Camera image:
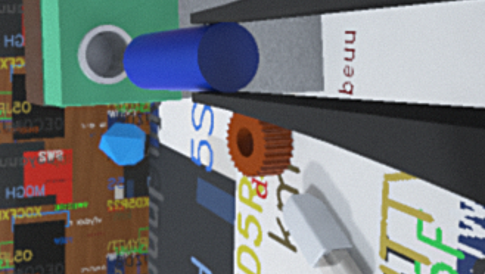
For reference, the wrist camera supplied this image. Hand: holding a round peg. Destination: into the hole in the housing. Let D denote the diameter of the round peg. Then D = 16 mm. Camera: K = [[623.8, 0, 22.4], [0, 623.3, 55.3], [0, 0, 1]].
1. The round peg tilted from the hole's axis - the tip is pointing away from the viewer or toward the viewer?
toward
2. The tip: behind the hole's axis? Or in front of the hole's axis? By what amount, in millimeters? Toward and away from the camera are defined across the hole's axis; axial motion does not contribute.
in front, 2 mm
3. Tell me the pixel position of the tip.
(149, 61)
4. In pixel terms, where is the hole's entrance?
(108, 54)
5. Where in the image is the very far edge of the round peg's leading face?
(174, 60)
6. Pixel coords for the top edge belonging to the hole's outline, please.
(107, 30)
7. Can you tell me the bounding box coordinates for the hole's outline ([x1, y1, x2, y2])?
[85, 30, 130, 78]
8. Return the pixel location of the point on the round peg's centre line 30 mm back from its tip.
(207, 58)
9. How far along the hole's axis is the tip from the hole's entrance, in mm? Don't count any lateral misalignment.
37 mm
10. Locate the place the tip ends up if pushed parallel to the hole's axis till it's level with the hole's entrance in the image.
(103, 62)
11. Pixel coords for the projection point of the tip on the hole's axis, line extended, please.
(154, 51)
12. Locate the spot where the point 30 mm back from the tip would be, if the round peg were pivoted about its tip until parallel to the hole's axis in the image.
(203, 59)
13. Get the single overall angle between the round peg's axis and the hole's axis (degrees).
2.4 degrees
